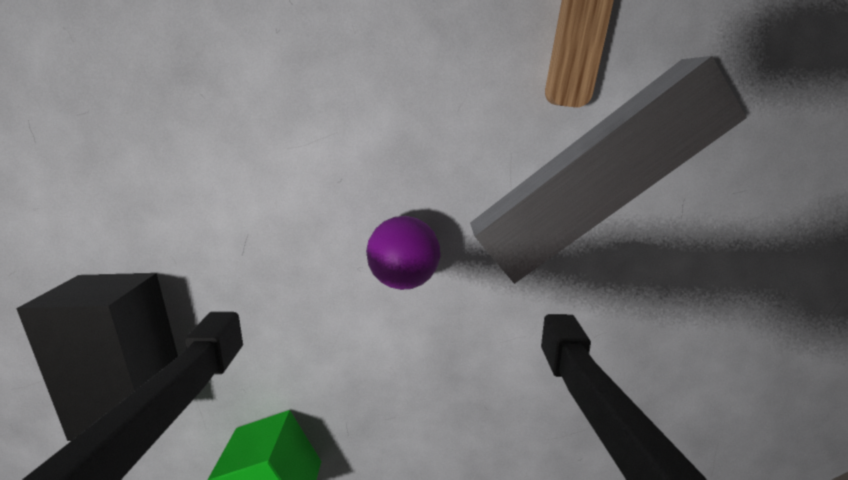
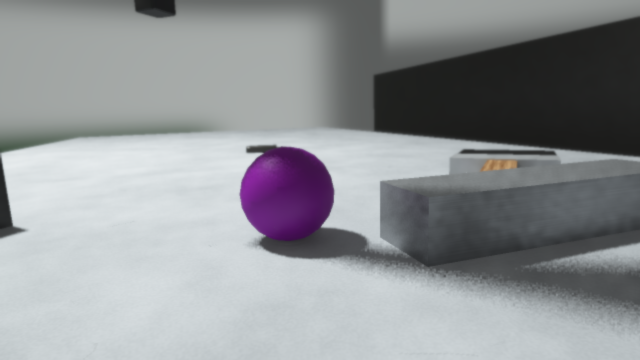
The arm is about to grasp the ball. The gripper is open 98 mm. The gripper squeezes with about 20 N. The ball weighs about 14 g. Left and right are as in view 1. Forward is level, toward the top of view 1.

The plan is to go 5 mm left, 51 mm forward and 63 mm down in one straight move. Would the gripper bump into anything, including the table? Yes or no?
No
